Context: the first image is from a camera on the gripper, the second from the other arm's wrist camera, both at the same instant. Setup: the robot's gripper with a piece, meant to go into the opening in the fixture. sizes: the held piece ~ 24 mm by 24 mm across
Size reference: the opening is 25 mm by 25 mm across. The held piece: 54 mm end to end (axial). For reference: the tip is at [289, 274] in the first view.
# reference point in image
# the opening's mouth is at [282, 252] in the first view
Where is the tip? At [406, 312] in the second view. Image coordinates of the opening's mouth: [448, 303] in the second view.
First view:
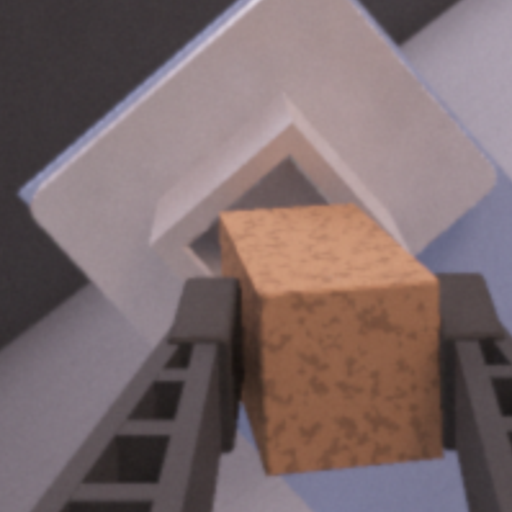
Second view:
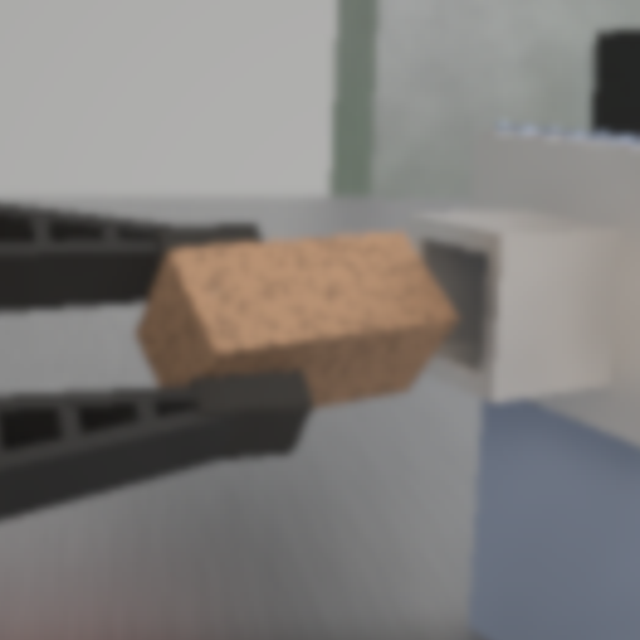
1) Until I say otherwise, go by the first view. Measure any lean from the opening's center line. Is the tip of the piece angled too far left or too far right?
Too far left

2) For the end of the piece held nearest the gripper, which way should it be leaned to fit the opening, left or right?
left

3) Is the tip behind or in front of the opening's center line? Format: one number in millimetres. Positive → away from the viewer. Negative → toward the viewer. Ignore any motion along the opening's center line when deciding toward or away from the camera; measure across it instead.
0.9

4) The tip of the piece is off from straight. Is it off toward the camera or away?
away

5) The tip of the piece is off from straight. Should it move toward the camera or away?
toward

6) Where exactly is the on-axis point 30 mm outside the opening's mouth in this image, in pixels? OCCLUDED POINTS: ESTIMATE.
[292, 310]

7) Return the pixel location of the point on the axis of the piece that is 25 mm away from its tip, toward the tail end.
[314, 314]

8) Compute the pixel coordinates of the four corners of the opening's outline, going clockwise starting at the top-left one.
[187, 247], [289, 159], [376, 257], [275, 344]

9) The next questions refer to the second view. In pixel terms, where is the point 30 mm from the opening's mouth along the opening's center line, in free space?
[323, 314]

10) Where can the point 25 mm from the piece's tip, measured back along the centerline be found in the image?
[306, 325]

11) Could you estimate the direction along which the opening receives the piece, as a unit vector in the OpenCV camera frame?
[0.84, -0.08, 0.54]

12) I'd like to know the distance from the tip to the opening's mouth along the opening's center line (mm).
10.3 mm

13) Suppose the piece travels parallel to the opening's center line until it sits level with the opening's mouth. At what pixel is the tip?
[448, 308]

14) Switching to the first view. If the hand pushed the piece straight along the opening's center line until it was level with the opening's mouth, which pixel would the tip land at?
[285, 256]

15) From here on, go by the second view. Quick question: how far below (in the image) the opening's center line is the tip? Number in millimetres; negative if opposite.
1.0

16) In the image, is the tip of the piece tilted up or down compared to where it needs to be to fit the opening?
up

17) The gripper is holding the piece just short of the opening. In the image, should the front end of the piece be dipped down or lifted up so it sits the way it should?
down
